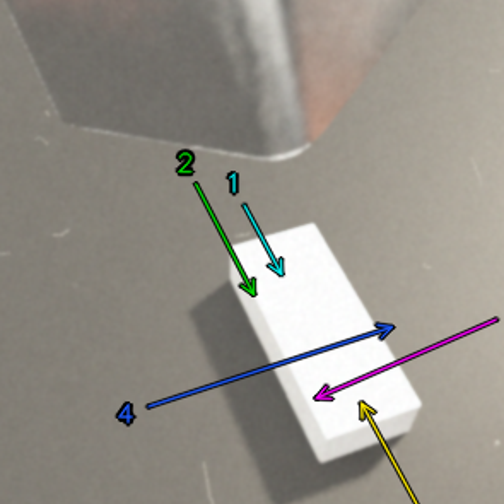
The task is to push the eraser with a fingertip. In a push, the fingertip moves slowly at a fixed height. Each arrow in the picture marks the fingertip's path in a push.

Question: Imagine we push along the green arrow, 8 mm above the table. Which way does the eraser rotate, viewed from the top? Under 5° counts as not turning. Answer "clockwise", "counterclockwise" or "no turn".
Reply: counterclockwise
